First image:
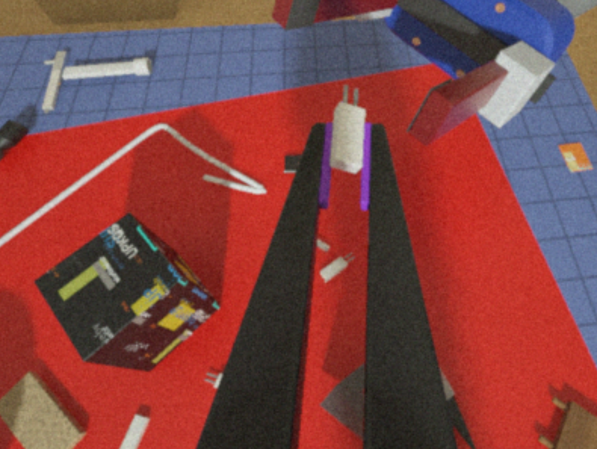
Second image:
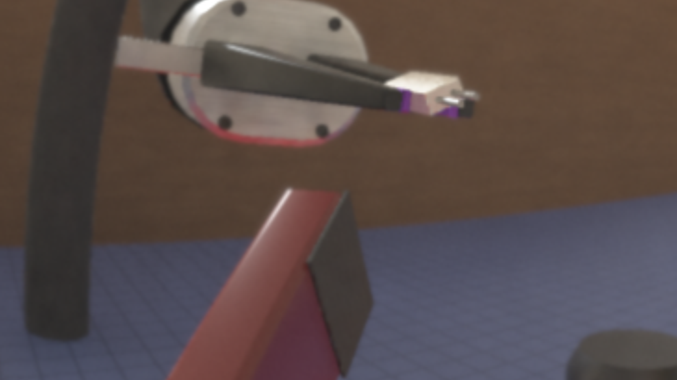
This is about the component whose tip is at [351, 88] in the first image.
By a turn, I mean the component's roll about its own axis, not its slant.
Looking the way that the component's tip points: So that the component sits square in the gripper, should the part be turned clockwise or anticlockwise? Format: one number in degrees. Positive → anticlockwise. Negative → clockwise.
27
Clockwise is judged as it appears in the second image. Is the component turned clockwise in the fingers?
no
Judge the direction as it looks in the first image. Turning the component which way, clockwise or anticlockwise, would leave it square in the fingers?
anticlockwise
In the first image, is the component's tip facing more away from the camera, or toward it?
away
